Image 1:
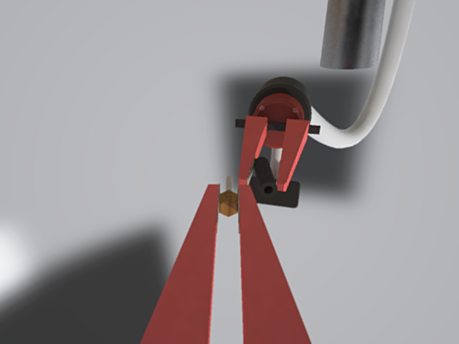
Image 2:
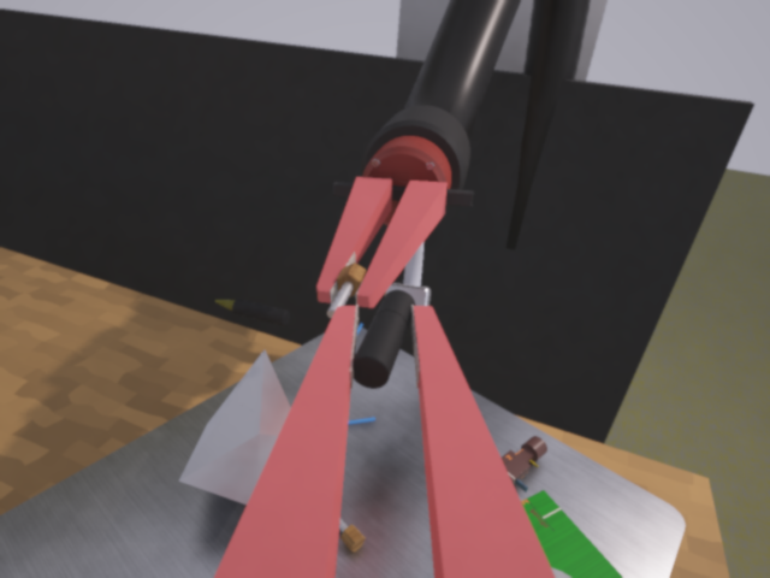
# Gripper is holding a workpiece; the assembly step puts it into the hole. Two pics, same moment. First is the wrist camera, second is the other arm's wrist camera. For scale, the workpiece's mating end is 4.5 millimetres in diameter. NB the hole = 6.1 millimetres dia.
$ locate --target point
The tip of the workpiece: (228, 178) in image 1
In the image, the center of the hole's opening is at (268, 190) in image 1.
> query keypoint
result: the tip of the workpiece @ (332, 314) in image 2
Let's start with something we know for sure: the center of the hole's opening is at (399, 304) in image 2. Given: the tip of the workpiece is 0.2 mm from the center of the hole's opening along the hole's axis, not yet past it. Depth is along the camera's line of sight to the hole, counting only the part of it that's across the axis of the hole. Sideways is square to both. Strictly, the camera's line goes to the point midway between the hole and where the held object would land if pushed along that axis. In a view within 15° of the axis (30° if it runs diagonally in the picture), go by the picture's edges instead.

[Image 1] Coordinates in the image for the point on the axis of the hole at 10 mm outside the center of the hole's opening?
(270, 198)
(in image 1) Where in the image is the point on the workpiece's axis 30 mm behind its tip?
(228, 206)
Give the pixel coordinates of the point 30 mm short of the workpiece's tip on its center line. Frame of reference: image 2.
(353, 276)
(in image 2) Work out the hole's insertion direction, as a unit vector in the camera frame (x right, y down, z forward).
[-0.25, 0.48, -0.84]
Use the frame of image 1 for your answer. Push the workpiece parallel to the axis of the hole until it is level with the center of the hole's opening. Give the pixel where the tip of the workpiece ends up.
(228, 178)
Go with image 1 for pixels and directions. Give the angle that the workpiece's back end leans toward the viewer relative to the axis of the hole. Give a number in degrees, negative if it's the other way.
-1
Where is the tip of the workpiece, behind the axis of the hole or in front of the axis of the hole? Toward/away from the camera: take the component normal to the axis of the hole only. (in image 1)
in front
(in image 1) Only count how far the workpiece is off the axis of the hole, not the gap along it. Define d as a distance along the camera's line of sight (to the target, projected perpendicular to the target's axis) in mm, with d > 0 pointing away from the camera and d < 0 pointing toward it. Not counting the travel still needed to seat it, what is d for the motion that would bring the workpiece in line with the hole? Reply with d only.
13.5
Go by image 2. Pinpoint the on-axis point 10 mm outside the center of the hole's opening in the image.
(405, 291)
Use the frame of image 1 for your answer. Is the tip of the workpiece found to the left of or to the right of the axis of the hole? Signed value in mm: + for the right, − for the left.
-24.0
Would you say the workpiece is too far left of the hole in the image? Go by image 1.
Yes
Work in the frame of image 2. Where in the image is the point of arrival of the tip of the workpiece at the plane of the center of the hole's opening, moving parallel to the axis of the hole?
(332, 314)
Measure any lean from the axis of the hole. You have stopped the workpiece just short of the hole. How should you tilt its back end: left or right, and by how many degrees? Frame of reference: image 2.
Right, 2°
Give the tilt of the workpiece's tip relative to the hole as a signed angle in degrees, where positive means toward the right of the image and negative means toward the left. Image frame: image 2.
+2°
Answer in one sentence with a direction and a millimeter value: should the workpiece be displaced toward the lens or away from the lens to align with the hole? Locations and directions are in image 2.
It should be displaced 18.9 mm toward the lens.
